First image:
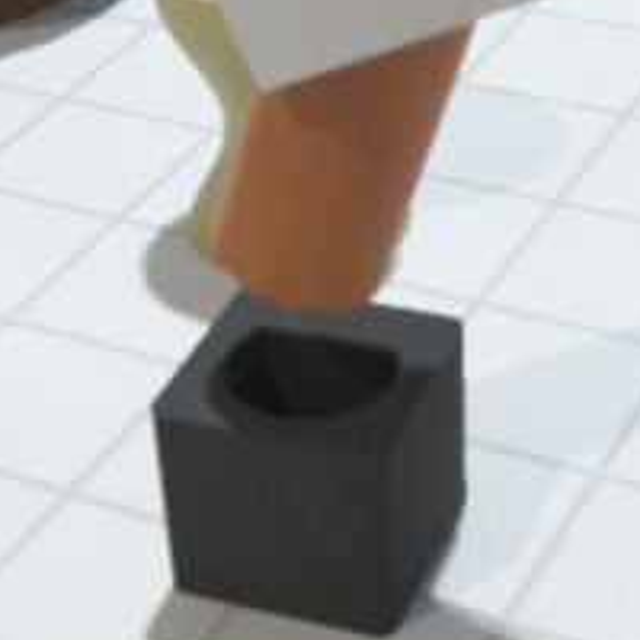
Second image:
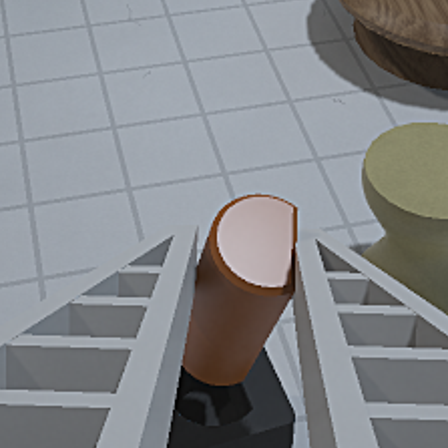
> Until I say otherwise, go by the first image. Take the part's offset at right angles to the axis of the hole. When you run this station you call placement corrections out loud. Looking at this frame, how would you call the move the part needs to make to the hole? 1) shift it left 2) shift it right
2
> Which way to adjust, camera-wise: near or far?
Near.
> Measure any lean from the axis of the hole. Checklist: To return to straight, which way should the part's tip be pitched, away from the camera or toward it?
The tip should be pitched 3.8° toward the camera.
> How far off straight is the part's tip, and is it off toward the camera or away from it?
3.8°, away from the camera
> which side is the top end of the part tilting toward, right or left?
right
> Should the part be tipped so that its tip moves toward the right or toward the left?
Its tip should move toward the right.
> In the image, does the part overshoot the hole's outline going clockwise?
Yes.
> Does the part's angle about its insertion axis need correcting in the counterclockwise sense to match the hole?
Yes.
